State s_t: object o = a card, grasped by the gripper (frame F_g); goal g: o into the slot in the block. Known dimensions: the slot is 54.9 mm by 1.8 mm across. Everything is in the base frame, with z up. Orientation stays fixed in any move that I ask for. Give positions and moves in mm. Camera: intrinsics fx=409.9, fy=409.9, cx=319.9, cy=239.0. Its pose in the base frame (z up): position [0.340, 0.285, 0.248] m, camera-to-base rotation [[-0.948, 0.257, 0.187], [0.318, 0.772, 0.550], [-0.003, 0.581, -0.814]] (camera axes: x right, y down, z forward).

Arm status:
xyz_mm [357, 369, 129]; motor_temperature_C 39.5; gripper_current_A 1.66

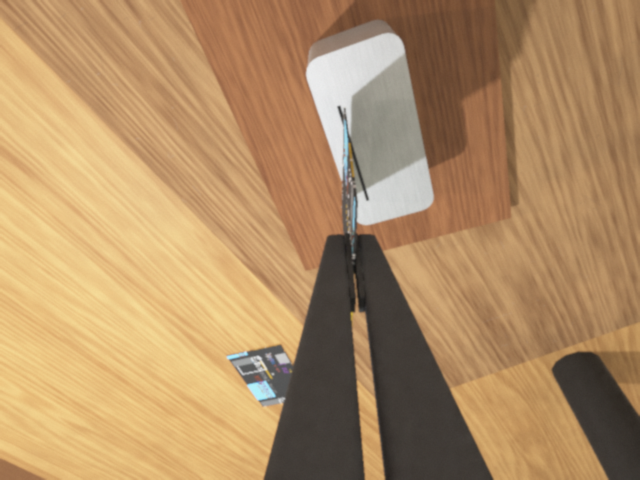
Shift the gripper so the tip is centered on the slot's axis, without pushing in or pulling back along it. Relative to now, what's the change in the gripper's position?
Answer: [-5, 2, 0]
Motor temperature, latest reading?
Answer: 39.5 C
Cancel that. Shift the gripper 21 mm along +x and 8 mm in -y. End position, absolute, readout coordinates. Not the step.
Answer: [378, 361, 129]
